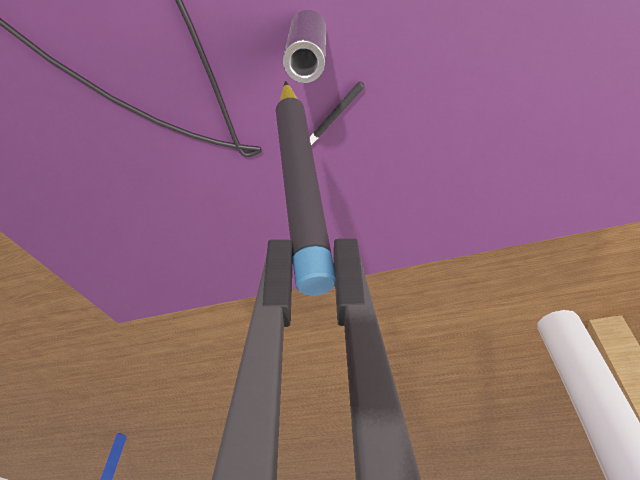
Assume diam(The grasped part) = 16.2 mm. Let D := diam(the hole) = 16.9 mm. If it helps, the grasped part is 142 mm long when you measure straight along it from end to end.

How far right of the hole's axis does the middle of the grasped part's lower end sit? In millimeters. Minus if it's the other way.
-8.9
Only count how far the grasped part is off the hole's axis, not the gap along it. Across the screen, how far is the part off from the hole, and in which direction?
8.9 mm to the left
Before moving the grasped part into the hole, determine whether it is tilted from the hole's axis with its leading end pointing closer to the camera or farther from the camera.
Closer
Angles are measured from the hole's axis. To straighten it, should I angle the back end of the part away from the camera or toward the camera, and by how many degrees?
Toward the camera, 5 degrees
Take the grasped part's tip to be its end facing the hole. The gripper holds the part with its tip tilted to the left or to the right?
The tip is tilted to the left.
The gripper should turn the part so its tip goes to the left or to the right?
So the tip goes to the right.
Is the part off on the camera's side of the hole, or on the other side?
the other side
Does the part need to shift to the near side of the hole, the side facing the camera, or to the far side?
near
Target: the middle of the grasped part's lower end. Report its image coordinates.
(285, 82)
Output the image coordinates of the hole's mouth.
(303, 63)
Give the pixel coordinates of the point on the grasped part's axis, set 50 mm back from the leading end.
(293, 135)
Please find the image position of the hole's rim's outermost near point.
(306, 49)
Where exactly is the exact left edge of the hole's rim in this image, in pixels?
(290, 60)
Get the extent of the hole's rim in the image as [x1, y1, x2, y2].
[290, 48, 317, 76]
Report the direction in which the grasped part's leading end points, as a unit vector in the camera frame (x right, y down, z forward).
[-0.13, -0.79, 0.59]
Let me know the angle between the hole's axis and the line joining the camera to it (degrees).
22 deg
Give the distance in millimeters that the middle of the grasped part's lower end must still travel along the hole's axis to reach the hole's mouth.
13.5 mm
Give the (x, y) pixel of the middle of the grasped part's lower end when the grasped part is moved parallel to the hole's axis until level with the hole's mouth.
(287, 72)
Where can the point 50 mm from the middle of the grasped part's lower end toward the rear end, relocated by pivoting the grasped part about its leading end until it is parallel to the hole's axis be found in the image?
(277, 125)
